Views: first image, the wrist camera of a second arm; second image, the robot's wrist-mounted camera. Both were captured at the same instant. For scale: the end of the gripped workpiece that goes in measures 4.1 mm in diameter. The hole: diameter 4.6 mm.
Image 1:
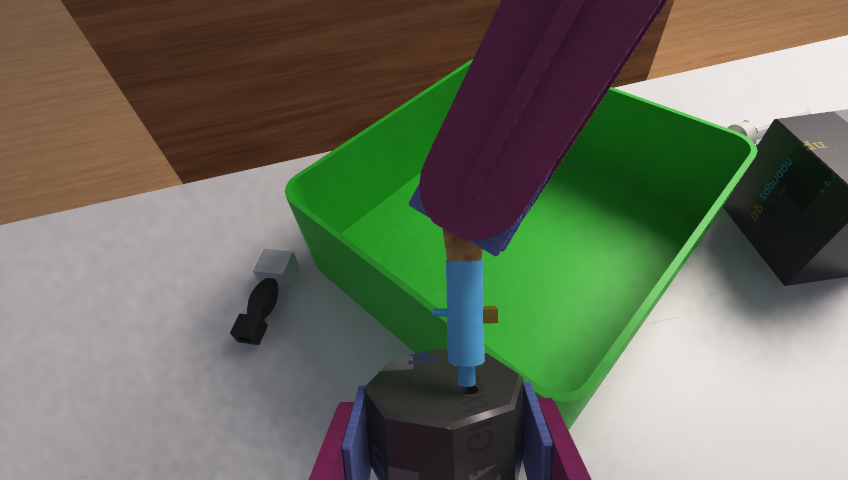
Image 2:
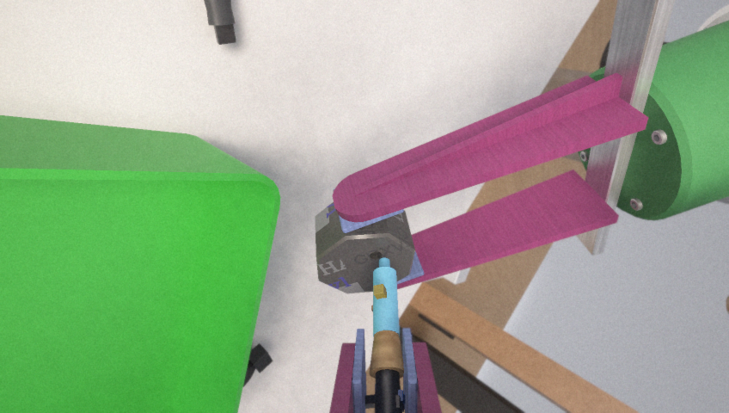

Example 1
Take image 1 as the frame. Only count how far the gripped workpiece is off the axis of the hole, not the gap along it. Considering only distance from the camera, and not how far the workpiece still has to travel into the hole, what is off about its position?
It is too close to the camera
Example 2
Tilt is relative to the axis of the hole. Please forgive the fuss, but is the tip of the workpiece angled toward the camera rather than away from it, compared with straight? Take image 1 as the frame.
Yes
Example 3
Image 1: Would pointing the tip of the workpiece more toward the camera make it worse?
Yes
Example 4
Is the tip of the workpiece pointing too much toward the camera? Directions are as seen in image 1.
Yes
